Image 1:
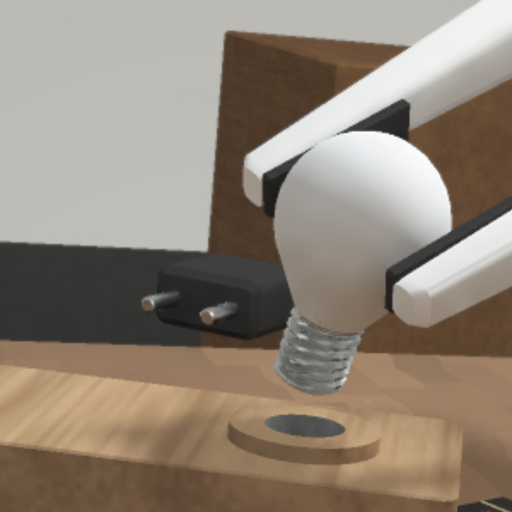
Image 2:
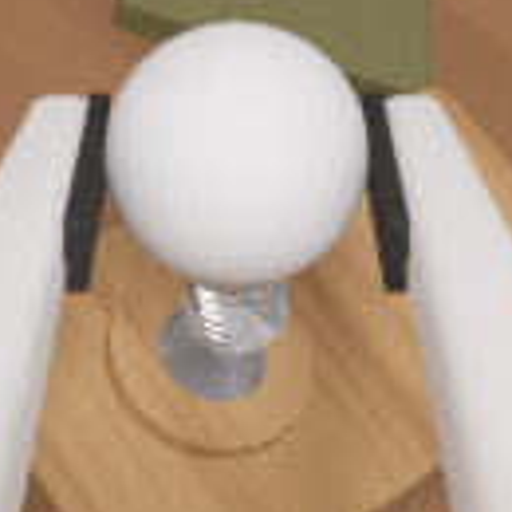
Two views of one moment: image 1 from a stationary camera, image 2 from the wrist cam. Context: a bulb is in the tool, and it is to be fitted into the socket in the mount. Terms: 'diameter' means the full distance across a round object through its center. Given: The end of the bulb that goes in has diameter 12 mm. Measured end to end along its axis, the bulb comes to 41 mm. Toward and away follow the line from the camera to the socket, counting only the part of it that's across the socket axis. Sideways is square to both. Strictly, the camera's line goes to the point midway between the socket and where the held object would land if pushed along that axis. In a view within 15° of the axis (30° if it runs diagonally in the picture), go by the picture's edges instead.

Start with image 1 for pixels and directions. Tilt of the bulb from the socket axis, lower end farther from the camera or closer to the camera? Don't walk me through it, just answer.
farther
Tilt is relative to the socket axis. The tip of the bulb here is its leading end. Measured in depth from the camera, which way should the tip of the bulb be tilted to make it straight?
Toward the camera
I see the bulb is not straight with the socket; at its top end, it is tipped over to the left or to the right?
It is tipped to the right.
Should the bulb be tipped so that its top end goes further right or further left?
left
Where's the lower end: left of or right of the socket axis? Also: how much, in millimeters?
0.4 mm left
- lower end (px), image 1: (307, 376)
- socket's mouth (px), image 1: (305, 425)
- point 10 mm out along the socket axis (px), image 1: (311, 365)
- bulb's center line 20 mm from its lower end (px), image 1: (346, 267)
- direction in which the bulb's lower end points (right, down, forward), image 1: [-0.28, 0.75, 0.59]
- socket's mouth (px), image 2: (212, 352)
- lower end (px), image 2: (236, 313)
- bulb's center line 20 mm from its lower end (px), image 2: (236, 202)
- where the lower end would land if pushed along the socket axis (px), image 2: (213, 348)
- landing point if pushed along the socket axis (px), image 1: (302, 425)
